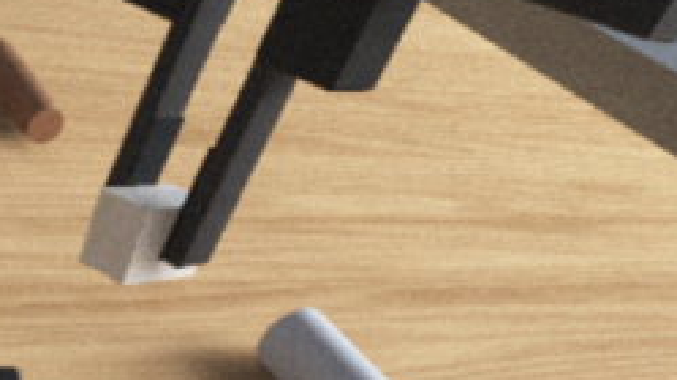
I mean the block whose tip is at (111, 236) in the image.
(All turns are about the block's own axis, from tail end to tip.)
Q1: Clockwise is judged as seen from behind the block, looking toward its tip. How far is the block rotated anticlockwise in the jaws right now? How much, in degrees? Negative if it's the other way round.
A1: -6.4
